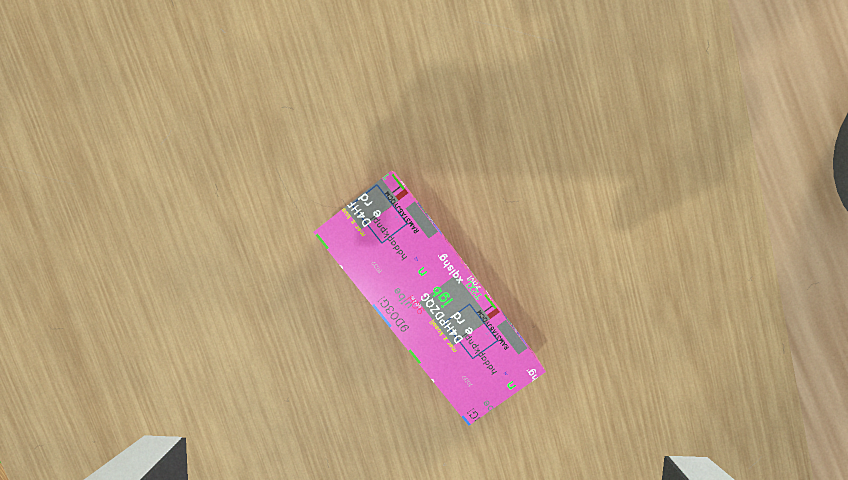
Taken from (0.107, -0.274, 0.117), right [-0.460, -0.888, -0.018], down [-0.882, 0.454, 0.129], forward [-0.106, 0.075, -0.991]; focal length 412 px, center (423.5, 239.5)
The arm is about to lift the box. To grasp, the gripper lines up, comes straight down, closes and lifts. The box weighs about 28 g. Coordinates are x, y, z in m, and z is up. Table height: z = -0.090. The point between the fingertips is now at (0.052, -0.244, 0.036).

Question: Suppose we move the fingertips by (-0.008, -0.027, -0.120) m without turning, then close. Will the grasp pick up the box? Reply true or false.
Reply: false

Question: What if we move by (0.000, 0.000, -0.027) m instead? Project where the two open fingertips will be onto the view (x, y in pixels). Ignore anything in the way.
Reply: (243, 403) and (607, 417)
